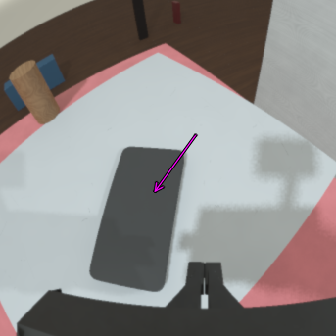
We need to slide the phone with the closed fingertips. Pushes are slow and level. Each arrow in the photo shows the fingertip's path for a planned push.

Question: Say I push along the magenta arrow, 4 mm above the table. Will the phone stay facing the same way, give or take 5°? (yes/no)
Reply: yes
